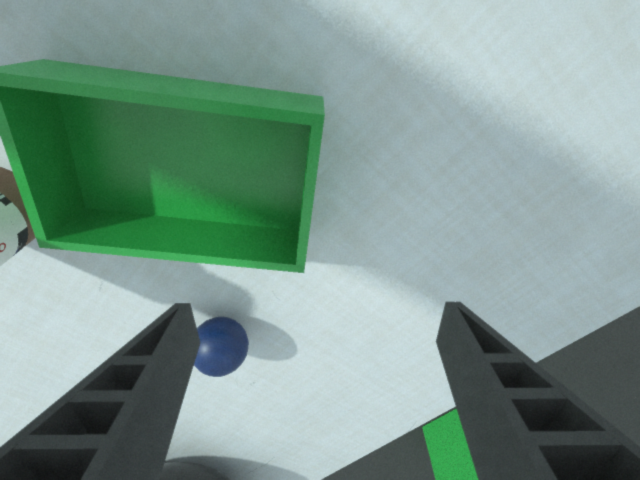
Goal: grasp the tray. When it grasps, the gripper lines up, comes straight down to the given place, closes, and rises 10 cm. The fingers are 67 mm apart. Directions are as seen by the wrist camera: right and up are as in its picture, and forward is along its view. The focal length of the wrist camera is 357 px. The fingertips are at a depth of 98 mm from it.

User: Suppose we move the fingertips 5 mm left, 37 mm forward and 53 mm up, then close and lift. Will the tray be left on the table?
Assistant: No.

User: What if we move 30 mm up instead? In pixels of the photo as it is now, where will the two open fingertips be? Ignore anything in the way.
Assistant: (195, 213) and (440, 212)

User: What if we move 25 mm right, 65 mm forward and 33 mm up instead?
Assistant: (300, 218) and (447, 217)

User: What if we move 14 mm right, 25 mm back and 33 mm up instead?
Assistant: (221, 191) and (550, 189)

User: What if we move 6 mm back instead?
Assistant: (187, 329) and (448, 327)
